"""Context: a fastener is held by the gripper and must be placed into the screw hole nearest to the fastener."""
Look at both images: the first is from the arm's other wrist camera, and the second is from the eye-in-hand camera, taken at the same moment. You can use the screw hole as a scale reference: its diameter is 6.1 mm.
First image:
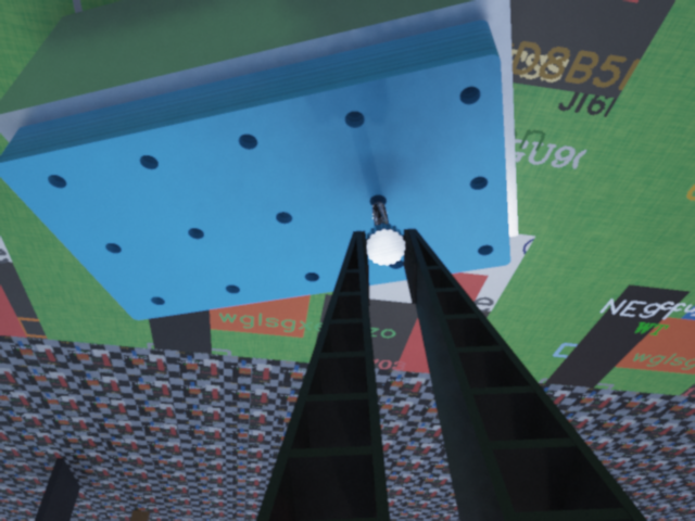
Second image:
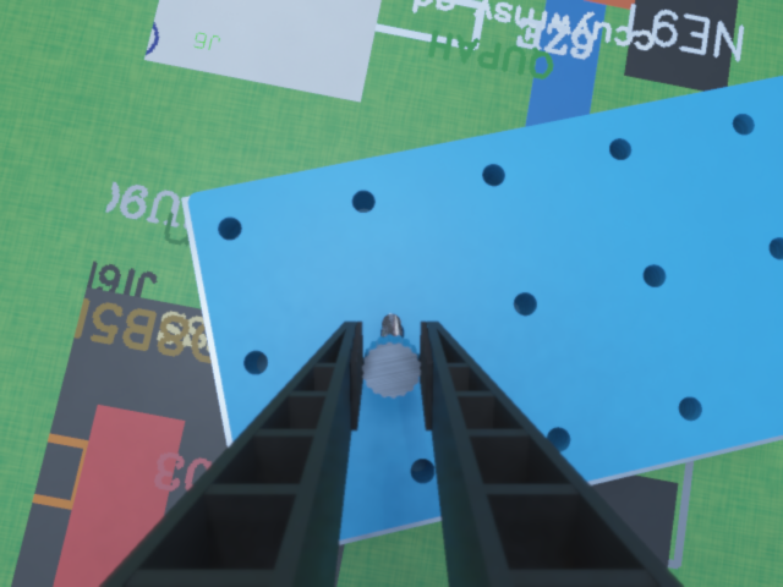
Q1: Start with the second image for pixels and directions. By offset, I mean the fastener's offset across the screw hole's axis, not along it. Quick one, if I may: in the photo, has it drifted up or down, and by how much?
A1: Up, 2.6 mm
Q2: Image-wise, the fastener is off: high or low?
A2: High
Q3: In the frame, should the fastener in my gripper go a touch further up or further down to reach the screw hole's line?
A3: down
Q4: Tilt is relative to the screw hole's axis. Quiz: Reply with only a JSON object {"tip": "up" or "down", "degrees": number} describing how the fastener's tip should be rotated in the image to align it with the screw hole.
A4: {"tip": "down", "degrees": 22}
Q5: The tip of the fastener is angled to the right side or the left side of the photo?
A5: It is angled to the right side.
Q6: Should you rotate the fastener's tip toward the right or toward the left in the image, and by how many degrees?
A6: Toward the left, 2°
